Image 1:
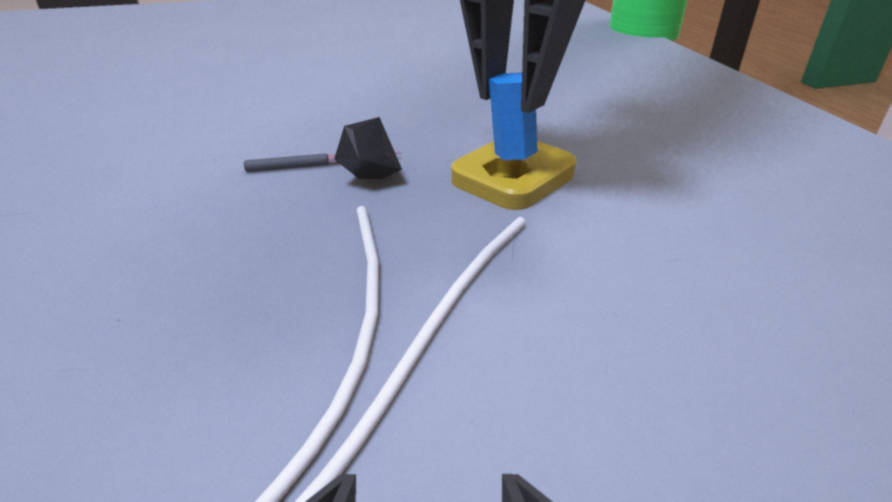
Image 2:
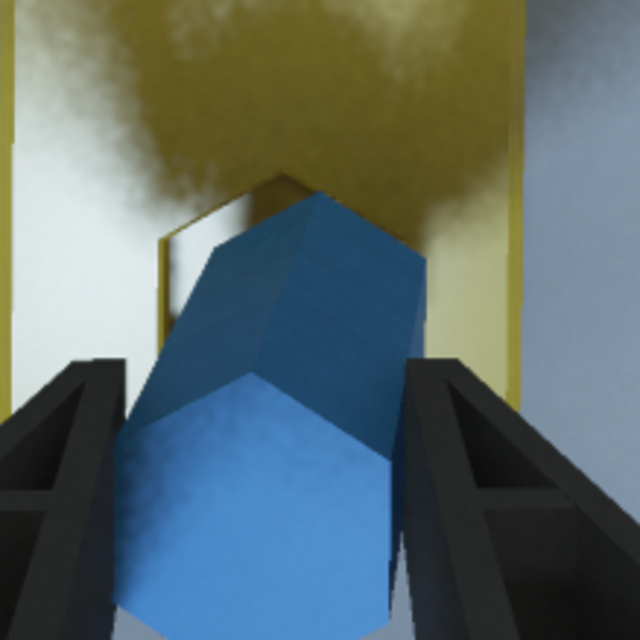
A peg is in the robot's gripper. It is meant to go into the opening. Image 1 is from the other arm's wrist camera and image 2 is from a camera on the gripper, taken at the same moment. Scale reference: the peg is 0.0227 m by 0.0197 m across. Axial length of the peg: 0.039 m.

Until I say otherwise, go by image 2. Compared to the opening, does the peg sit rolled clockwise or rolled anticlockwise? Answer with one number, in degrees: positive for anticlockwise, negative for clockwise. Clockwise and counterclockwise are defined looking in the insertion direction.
0
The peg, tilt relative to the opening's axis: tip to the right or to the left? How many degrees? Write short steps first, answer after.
Tip at (318, 314)
30 mm back along its center line: (269, 471)
If it were straight, that would be at (328, 468)
The difference has a component of 59.6 px to the left
At about 13.32 px/mm, that's 59.6 / 13.32 = 4.5 mm
Its rear end leans asin(4.5 / 30) = 9° that way, so its tip points to the right
Final answer: right, 9 degrees
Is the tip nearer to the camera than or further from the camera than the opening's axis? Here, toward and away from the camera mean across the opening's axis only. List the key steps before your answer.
Image 2: tip at (318, 314), opening at (282, 312)
Image 1: tip at (516, 152), opening at (506, 167)
Let g be the gap along the axis, d the offset away from image 2's camera, and s the offset to the right in image 2
s ≈ 3.4 mm
In image 2 it looks 0.3 mm out along the axis: 0.36 g + 0.93 d - 0.02 s = 0.3
In image 1 it looks 7.9 mm out along the axis: 0.89 g - 0.38 d - 0.24 s = 7.9
Solving: g = 8.5 mm, d = -2.9 mm
Final answer: nearer
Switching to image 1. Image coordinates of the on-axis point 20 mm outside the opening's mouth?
(509, 132)
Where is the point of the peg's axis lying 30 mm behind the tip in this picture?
(512, 95)
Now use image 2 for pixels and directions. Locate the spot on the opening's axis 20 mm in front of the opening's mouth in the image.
(283, 401)
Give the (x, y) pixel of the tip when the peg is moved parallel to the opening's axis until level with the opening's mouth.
(316, 280)
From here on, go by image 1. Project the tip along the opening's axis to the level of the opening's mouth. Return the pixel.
(514, 167)
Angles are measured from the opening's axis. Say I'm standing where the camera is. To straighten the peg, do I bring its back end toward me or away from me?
Toward
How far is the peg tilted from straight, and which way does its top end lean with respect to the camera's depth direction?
4 degrees, top end away from the camera
